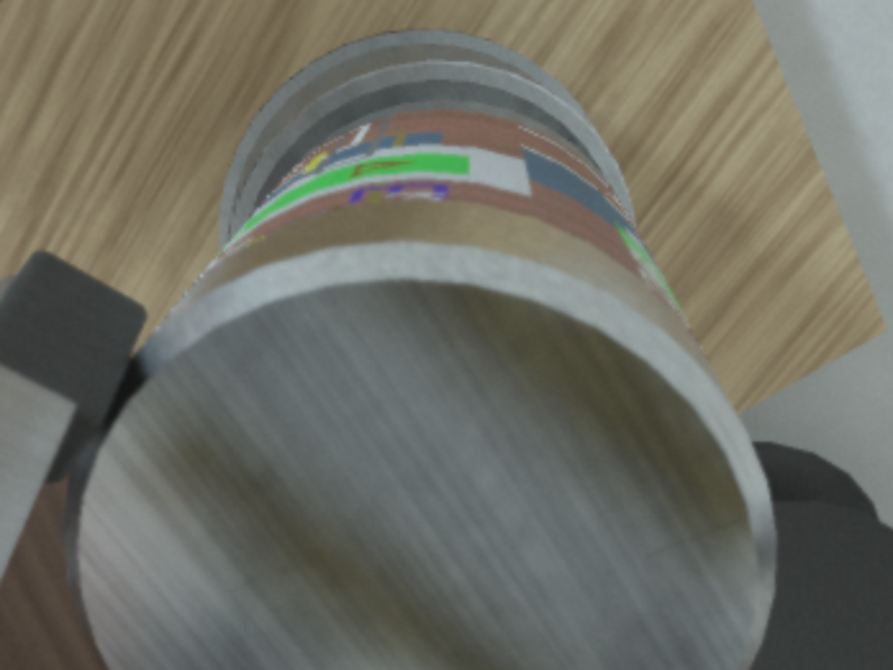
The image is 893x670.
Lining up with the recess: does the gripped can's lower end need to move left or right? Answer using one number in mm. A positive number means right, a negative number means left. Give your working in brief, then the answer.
Leading end at (444, 298), recess at (435, 277)
Gap along the axis ≈ 9.5 mm
Pushed straight in, it lands at (436, 276)
Its miss has a component of 1.4 px right
Scale that way ≈ 6.35 px/mm
Offset = 1.4 / 6.35 = 0.2 mm
Answer: -0.2
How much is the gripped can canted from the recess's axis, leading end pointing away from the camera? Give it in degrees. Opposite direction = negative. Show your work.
Leading end at (444, 298)
50 mm back along its center line: (427, 456)
If it were straight, that would be at (509, 473)
The difference has a component of 39.9 px closer to the camera
At about 8.22 px/mm, that's 39.9 / 8.22 = 4.9 mm
Its back end leans asin(4.9 / 50) = 6° that way, so its leading end points farther from the camera
Answer: +6
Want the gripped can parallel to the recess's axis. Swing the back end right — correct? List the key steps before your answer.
Leading end at (444, 298)
50 mm back along its center line: (427, 456)
If it were straight, that would be at (509, 473)
The difference has a component of 70.3 px left
At about 9.68 px/mm, that's 70.3 / 9.68 = 7.3 mm
Its back end leans asin(7.3 / 50) = 8° that way, so its leading end points right
Answer: yes
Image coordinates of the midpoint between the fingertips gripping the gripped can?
(423, 503)
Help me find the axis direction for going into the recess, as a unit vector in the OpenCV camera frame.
[-0.11, -0.44, 0.89]
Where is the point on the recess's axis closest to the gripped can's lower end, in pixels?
(443, 299)
